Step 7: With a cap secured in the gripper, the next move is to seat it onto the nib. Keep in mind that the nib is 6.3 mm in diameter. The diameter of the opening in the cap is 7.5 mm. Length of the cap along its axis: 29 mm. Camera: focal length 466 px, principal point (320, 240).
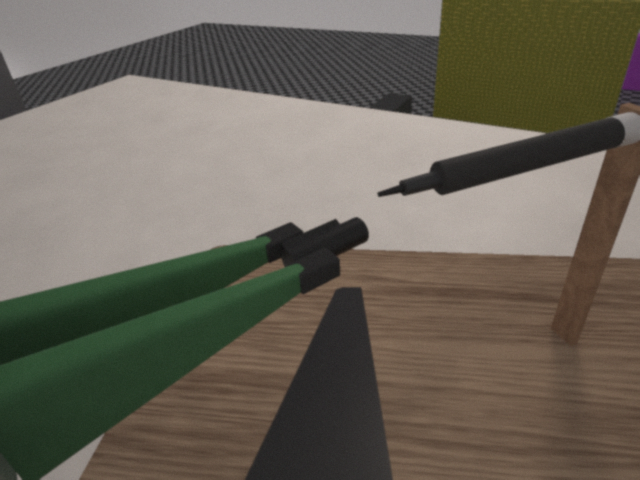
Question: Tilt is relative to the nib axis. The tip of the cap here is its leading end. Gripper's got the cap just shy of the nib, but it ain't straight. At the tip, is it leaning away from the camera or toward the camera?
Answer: Away

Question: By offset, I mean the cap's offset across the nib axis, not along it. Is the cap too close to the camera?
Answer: No.

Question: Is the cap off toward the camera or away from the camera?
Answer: away from the camera

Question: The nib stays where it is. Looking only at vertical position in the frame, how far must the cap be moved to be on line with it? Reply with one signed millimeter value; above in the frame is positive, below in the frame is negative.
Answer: +9.9 mm

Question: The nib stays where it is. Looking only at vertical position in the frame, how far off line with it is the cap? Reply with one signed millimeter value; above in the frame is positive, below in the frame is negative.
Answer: -9.9 mm

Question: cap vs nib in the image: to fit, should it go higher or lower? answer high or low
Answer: high

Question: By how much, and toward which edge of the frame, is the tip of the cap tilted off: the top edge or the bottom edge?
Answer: 7° toward the top edge

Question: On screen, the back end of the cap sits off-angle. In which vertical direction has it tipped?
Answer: Down

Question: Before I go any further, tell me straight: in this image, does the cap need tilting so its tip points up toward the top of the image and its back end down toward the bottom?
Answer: No
